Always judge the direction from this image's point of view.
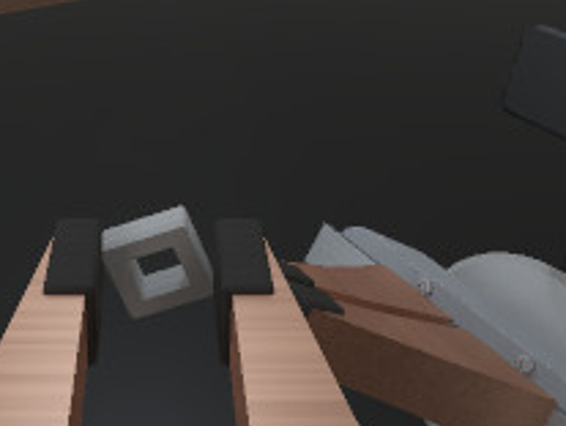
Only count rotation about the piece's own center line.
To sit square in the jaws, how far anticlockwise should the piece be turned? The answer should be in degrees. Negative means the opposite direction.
-21
